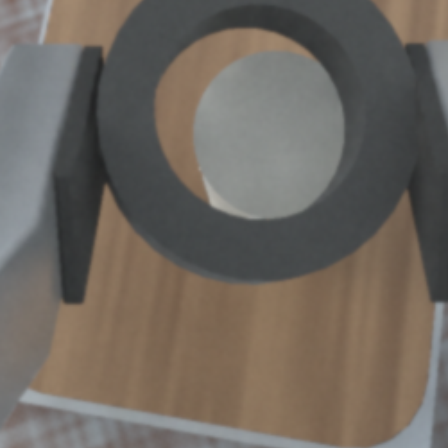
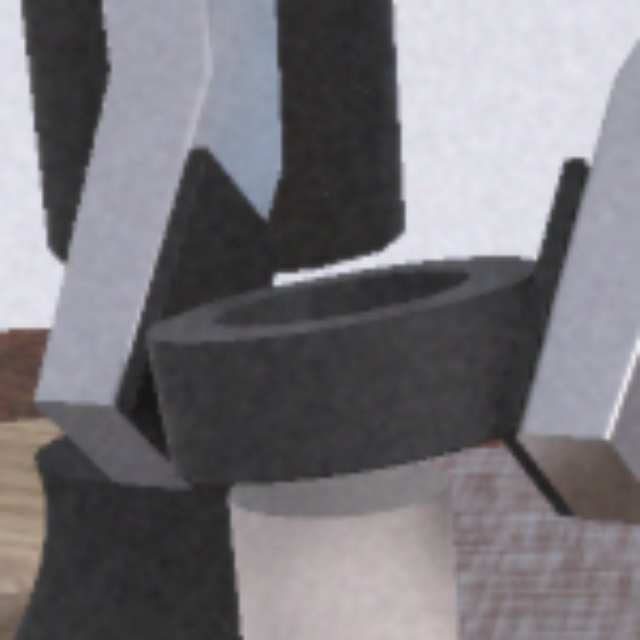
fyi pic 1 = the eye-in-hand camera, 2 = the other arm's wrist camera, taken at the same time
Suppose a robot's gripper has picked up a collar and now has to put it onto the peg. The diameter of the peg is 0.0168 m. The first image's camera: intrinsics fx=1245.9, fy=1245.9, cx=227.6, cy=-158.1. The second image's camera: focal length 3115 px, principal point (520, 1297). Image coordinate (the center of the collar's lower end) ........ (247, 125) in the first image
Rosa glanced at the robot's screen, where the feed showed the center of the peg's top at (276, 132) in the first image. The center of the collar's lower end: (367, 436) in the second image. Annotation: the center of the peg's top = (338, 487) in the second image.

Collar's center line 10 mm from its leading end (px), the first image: (260, 108)
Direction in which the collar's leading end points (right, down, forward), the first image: [-0.10, 0.36, 0.93]
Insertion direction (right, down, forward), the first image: [0.02, 0.38, 0.93]
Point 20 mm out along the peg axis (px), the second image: (316, 214)
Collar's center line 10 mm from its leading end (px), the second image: (342, 299)
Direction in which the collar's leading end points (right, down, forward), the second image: [0.16, 0.89, 0.42]
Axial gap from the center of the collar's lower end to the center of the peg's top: 4.1 mm
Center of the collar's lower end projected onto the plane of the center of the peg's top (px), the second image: (371, 490)
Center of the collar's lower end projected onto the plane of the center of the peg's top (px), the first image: (248, 131)

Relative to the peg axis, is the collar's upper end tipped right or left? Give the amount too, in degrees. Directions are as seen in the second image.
6° left

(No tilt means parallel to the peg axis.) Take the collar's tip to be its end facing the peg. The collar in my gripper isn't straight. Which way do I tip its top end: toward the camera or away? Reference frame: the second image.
Toward the camera.

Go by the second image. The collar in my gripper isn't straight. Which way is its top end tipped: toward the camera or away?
Away from the camera.

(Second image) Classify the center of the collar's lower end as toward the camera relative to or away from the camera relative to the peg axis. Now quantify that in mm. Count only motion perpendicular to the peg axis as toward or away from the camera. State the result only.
1.5 mm toward

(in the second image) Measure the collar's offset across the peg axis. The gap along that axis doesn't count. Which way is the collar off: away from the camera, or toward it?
toward

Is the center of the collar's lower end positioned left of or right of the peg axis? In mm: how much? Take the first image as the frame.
2.8 mm left
